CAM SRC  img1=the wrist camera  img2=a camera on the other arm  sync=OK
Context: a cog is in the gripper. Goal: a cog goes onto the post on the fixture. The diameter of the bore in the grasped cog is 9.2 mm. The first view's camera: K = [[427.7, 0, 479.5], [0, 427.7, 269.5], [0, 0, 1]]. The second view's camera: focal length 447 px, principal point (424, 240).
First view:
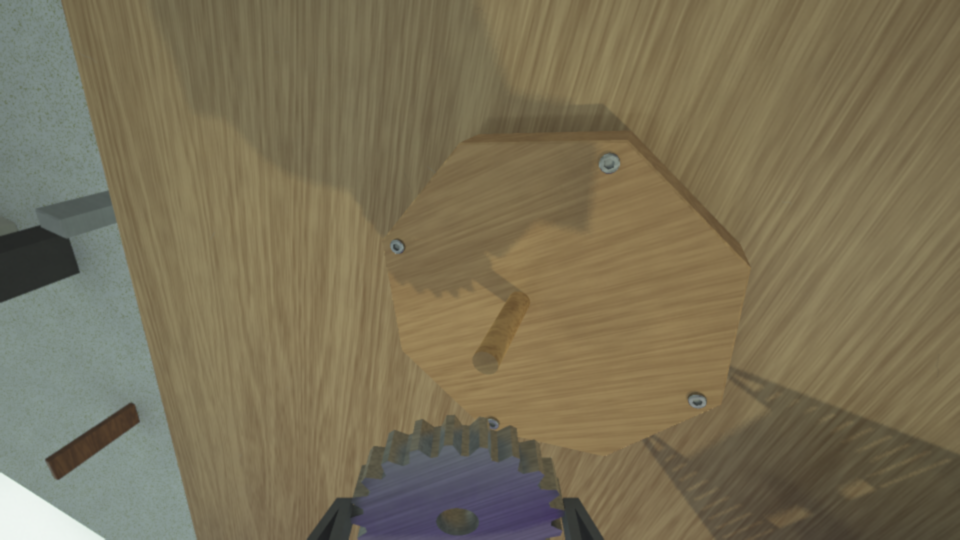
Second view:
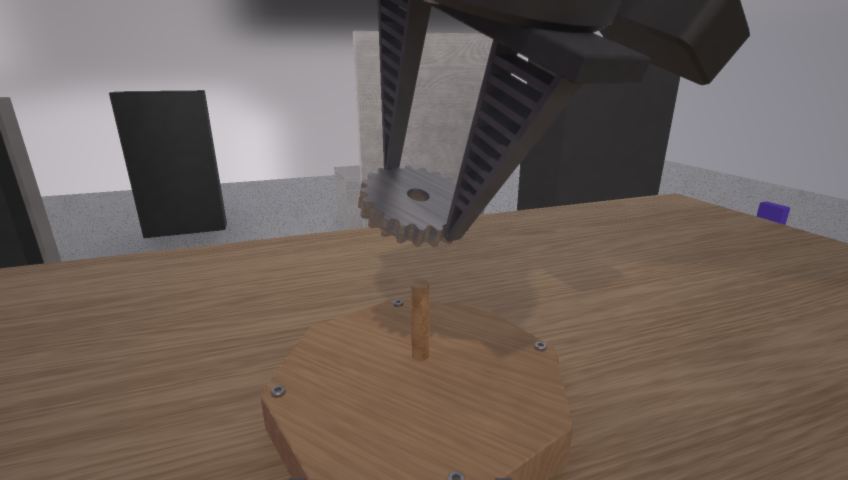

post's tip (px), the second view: (420, 283)
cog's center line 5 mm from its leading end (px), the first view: (458, 509)
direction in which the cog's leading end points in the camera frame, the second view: [-0.19, 0.78, 0.60]
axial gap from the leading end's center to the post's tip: 37.0 mm
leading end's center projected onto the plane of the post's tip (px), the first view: (506, 385)
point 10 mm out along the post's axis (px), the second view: (420, 263)
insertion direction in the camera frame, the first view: [0.34, -0.42, 0.84]
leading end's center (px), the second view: (414, 211)
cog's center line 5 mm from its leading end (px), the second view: (417, 200)

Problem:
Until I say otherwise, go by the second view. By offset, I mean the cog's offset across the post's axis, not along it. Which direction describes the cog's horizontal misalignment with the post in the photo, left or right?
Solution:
Left

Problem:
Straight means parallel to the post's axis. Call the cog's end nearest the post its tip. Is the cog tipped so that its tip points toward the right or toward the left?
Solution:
Its tip points toward the left.

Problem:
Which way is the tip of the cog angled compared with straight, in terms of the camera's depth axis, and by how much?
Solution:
Away from the camera, 17.1°
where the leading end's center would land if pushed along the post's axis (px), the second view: (415, 292)
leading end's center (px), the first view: (459, 489)
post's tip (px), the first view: (485, 363)
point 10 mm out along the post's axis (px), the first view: (473, 384)

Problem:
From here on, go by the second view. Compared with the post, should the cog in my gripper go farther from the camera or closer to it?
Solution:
It should go farther from the camera.

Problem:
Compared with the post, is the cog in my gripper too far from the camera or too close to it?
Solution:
It's too close to the camera.
